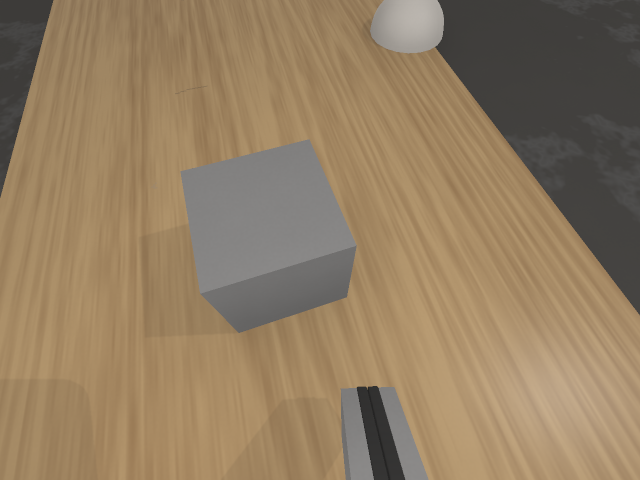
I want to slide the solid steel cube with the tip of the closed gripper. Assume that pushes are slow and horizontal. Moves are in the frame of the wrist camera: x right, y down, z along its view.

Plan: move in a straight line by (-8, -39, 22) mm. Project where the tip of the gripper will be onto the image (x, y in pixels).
(330, 238)

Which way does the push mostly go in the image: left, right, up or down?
up

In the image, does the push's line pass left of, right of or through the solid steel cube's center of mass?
Right of it

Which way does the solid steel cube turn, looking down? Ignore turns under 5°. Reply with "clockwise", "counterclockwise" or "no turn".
counterclockwise
